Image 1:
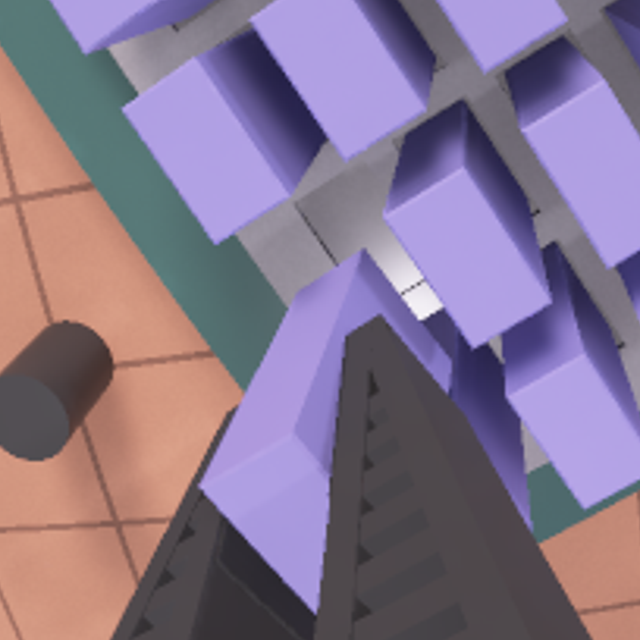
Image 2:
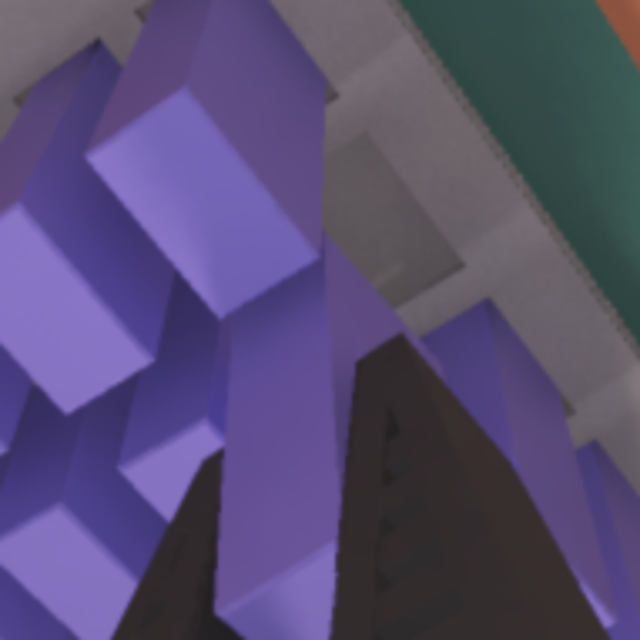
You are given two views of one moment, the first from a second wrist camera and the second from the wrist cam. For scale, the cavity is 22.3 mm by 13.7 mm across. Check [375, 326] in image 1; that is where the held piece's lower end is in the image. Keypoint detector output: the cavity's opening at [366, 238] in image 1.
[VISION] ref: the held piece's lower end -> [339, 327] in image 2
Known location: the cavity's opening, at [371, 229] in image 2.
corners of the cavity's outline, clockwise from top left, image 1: [292, 203], [363, 158], [440, 272], [369, 314]
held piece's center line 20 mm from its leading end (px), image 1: [355, 395]
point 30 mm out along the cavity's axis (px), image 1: [346, 305]
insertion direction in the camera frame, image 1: [0.06, -0.22, 0.97]
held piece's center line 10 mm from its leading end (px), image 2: [343, 377]
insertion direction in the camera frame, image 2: [-0.06, -0.38, 0.93]
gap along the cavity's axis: 28.9 mm
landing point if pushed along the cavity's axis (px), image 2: [339, 205]
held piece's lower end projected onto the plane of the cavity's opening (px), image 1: [390, 258]
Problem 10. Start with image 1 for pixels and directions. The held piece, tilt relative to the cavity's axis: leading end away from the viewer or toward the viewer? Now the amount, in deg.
2 degrees toward
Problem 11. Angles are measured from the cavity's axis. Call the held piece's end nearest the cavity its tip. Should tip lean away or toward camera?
away
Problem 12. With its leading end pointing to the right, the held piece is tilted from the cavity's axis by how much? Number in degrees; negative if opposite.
2
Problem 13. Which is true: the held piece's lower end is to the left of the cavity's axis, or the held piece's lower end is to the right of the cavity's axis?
right
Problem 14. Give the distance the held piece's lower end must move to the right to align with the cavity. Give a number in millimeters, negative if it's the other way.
-4.5
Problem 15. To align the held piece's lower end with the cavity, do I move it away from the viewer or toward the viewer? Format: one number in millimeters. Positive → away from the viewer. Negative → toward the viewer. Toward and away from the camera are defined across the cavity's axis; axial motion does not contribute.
-2.2
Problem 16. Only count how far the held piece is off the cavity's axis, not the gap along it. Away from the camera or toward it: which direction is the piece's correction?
Toward the camera.
